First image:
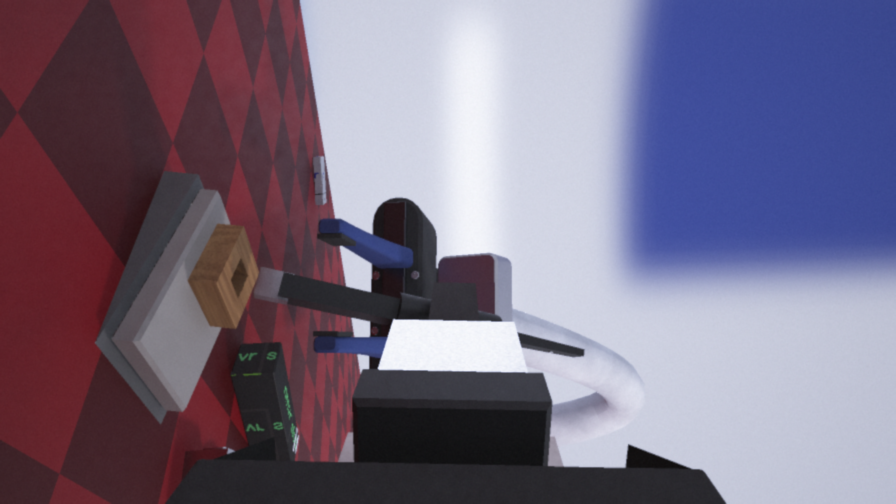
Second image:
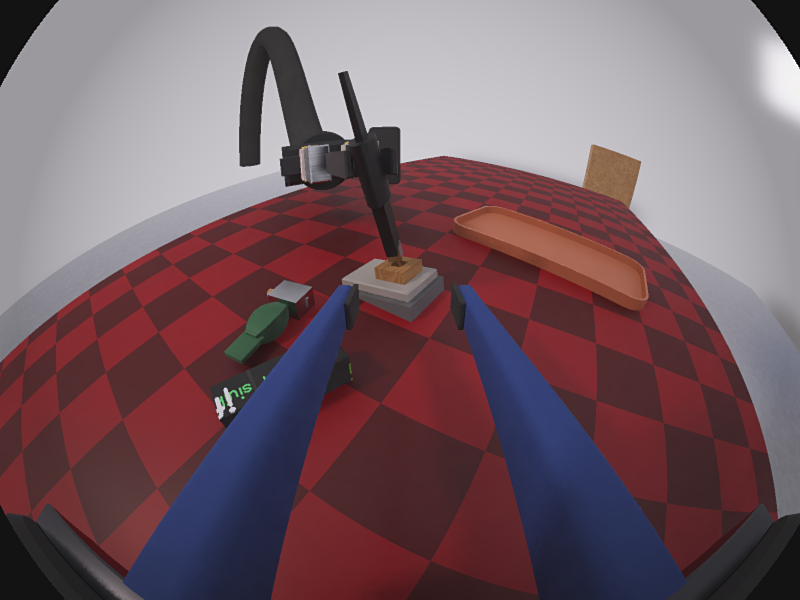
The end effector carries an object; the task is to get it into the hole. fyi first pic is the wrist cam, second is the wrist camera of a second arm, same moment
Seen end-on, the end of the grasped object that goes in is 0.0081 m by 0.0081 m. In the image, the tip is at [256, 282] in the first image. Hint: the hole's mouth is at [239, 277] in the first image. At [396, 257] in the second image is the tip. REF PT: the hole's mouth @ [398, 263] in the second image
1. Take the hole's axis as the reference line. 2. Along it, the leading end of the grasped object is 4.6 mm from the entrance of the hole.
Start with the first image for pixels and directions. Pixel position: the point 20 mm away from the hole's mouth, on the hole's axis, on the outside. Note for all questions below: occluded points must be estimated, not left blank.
[308, 284]
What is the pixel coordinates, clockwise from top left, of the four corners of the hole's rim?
[241, 257], [248, 275], [238, 298], [231, 279]
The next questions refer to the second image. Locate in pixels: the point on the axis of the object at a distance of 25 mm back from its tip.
[386, 223]
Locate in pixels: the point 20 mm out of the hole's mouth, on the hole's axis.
[394, 232]
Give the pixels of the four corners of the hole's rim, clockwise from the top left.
[388, 265], [396, 260], [407, 261], [400, 267]
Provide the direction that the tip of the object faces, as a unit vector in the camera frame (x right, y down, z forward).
[0.20, 0.67, 0.72]
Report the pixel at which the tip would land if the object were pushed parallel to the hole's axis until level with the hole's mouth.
[396, 264]
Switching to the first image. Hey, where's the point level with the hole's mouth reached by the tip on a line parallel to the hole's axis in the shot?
[241, 280]
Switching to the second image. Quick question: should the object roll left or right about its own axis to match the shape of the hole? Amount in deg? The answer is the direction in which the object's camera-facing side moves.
Left, 25.7°
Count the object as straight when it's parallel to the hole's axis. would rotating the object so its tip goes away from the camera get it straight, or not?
no
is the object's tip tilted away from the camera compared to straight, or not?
yes
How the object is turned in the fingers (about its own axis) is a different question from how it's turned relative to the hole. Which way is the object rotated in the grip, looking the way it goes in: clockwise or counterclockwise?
clockwise
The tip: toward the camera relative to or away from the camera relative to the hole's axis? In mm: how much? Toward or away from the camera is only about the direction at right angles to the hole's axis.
Toward, 1 mm
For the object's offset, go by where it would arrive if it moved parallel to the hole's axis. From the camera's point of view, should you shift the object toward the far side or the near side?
The far side
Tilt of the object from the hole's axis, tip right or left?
Right
